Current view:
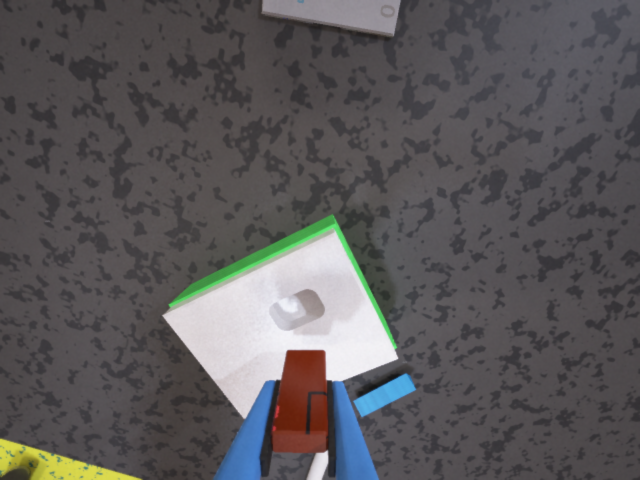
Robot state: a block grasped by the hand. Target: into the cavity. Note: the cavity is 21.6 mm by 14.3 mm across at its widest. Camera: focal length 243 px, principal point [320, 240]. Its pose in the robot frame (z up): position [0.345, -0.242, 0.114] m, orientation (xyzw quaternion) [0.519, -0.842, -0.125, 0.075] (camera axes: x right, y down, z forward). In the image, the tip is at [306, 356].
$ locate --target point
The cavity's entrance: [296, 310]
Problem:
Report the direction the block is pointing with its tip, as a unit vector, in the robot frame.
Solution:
[0.00, 0.00, -1.00]

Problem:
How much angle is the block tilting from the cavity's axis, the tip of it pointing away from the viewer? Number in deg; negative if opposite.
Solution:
0

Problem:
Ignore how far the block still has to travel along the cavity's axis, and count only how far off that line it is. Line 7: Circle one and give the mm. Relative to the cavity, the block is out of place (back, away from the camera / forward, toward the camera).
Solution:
Back, away from the camera, 14 mm

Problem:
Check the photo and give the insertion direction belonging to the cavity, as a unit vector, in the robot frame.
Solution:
[0.00, 0.00, -1.00]

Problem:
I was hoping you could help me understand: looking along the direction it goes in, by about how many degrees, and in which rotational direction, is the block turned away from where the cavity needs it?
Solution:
27° clockwise

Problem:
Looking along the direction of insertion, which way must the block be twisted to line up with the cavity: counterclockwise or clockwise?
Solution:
counterclockwise

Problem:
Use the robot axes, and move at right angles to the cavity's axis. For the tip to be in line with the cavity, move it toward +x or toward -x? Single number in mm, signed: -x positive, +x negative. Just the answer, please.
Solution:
-15

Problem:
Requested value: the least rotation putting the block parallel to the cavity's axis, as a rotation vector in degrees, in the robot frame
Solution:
[0, 0, 0]

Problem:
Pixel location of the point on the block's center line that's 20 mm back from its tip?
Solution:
[302, 405]

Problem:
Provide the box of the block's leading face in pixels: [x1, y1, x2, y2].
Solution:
[287, 349, 324, 364]

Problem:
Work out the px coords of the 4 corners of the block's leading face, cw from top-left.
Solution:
[287, 349], [324, 349], [324, 364], [288, 363]

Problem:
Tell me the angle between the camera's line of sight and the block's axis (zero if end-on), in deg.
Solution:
42

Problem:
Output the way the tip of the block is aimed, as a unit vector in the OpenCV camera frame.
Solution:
[0.00, -0.29, 0.96]

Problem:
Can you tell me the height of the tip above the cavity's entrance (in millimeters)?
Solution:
9

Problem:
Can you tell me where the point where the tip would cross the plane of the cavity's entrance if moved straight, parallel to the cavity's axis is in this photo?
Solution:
[307, 340]

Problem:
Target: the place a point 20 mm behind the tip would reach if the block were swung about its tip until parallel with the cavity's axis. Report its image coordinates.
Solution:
[302, 405]
